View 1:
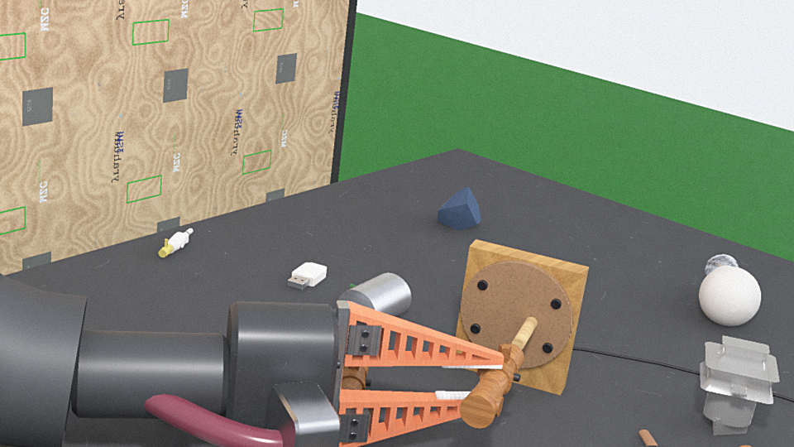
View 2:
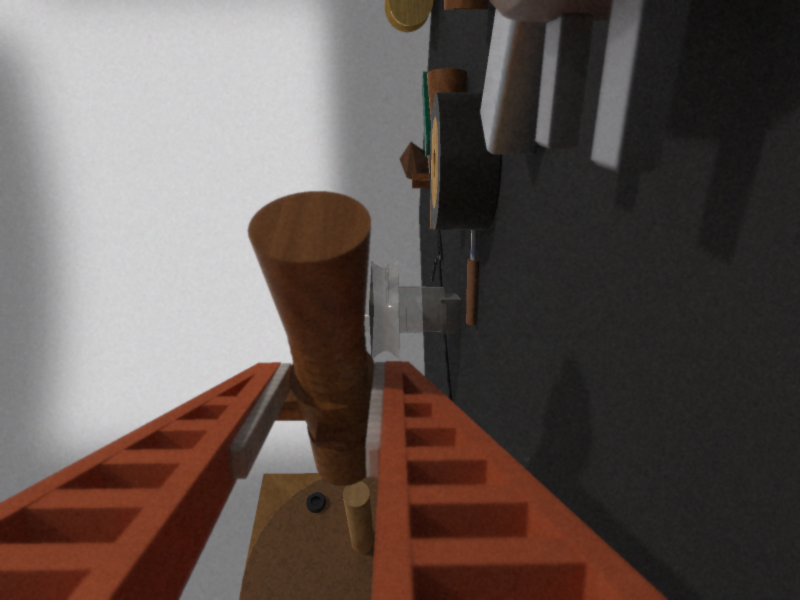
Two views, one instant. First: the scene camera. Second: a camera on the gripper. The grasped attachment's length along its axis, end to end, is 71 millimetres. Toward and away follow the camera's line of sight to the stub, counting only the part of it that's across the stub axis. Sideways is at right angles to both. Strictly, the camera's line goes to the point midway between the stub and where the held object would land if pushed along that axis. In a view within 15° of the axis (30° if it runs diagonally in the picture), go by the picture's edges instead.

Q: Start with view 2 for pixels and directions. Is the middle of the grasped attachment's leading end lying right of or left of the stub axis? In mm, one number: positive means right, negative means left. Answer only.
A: -1.5
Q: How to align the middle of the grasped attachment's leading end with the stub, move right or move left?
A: right
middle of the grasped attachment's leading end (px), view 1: (511, 355)
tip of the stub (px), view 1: (517, 344)
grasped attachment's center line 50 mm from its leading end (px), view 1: (487, 393)
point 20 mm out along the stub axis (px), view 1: (509, 358)
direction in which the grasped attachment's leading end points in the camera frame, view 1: [0.34, -0.30, 0.89]
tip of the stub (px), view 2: (356, 493)
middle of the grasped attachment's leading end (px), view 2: (345, 457)
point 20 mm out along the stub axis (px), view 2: (351, 457)
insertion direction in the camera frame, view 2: [0.00, 0.72, 0.69]
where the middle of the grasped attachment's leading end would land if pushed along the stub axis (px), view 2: (350, 491)
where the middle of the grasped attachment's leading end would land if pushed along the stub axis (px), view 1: (519, 342)
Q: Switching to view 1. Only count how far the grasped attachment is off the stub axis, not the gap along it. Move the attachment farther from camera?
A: Yes
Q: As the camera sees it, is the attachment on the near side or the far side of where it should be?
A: the near side
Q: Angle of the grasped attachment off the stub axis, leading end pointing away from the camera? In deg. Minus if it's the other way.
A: 0
